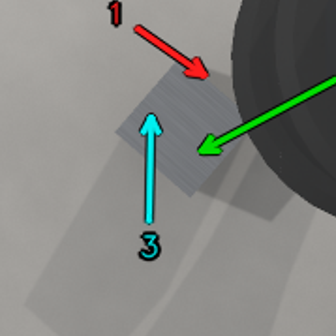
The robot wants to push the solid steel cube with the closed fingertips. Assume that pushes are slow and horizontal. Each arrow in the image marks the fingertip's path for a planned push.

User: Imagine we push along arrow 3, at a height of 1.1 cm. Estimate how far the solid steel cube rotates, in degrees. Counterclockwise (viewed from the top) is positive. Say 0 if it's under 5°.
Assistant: -21
